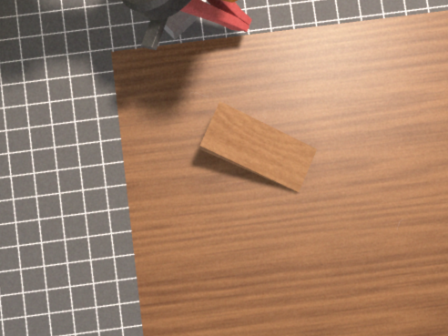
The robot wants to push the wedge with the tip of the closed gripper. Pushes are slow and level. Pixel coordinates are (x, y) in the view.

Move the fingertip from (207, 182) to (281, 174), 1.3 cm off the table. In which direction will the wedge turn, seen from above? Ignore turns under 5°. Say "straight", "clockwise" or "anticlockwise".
anticlockwise
